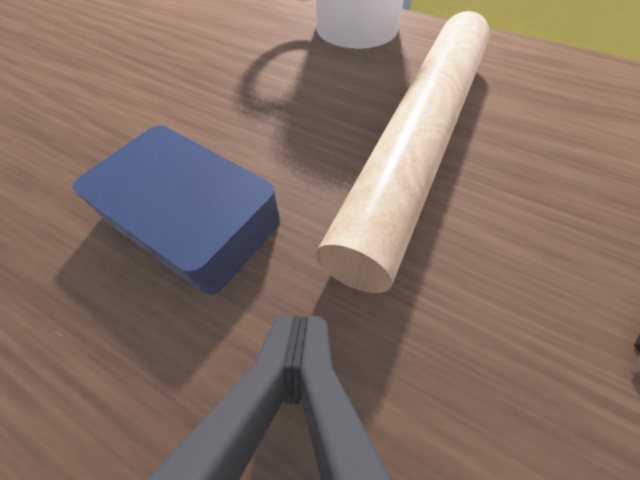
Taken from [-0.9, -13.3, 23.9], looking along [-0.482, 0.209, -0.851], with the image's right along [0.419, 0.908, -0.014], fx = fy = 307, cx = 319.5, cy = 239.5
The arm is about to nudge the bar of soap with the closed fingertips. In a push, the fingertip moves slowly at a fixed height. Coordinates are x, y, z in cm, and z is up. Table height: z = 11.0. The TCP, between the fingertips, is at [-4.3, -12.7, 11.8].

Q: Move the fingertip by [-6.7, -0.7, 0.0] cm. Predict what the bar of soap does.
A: It slides, and turns counterclockwise by about 15° (seen from above).

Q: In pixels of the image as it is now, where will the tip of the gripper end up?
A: [235, 212]

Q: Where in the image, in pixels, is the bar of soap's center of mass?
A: [182, 203]

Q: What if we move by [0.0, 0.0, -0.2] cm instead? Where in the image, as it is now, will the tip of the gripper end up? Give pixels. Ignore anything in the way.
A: [301, 332]

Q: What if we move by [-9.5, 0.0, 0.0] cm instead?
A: [232, 170]
